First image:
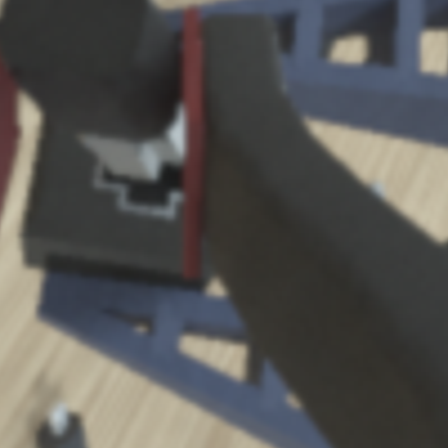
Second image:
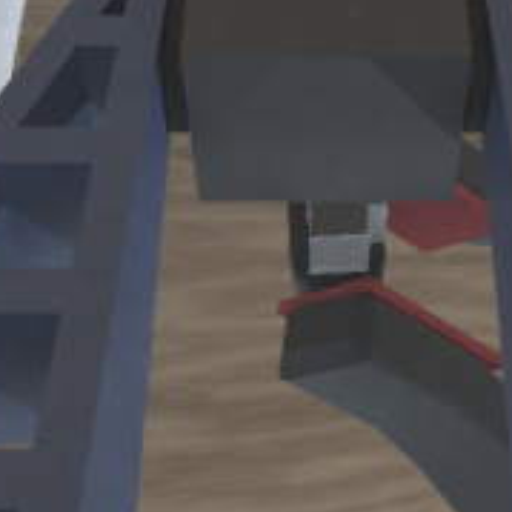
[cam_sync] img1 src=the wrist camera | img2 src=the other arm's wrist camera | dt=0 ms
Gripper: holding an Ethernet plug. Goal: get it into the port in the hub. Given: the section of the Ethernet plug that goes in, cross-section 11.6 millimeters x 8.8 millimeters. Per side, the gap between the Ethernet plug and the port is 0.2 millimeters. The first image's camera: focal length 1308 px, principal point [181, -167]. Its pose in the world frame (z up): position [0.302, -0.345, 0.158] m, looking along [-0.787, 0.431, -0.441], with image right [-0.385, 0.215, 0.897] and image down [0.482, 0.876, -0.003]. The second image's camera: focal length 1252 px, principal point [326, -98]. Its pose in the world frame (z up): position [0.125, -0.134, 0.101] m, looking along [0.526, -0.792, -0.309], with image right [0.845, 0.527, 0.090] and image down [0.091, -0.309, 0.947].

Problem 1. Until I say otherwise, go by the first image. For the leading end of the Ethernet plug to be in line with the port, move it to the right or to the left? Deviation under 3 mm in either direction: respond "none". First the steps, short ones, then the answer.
Tip at [144, 129], port at [153, 160]
Gap along the axis ≈ 13.7 mm
Pushed straight in, it lands at [139, 159]
Its miss has a component of 14.2 px to the left
Scale that way ≈ 8.03 px/mm
Offset = 14.2 / 8.03 = 1.8 mm
Answer: none
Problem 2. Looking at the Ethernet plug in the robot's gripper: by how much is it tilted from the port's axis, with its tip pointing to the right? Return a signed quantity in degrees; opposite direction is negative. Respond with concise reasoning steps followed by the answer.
Tip at [144, 129]
30 mm back along its center line: [81, 35]
If it were straight, that would be at [160, 43]
The difference has a component of 78.8 px to the left
At about 10.5 px/mm, that's 78.8 / 10.5 = 7.5 mm
Its rear end leans asin(7.5 / 30) = 14° that way, so its tip points to the right
Answer: 14
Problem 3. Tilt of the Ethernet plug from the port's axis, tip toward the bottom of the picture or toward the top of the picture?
Down
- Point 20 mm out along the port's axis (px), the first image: [163, 115]
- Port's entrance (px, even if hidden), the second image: [336, 125]
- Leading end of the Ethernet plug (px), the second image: [336, 184]
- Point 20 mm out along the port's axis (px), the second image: [335, 229]
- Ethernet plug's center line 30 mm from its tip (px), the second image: [335, 257]
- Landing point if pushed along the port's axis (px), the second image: [337, 110]
